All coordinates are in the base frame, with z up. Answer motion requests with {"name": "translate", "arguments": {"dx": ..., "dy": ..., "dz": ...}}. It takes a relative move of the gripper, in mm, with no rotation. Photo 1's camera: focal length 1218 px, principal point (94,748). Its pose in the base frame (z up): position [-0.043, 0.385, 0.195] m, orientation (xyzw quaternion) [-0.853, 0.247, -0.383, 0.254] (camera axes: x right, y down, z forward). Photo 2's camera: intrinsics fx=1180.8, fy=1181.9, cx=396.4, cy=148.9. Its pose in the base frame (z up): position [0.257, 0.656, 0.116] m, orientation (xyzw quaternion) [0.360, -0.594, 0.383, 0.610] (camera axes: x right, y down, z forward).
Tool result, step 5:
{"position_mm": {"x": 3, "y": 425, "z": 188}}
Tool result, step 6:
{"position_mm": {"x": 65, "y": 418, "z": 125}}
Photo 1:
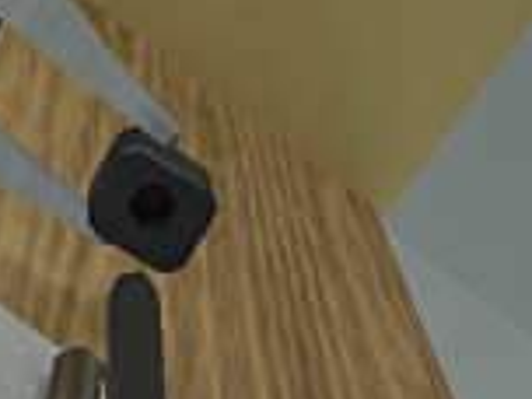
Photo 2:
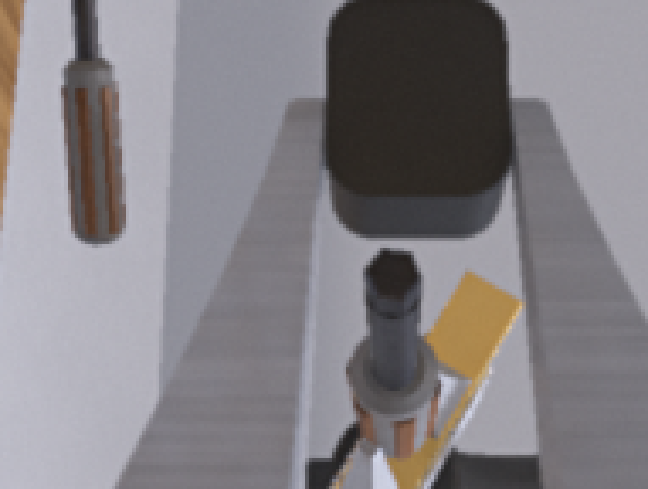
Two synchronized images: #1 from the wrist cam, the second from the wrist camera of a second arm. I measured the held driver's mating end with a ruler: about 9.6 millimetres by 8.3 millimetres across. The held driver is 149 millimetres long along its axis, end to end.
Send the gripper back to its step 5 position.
{"name": "translate", "arguments": {"dx": -62, "dy": 7, "dz": 63}}
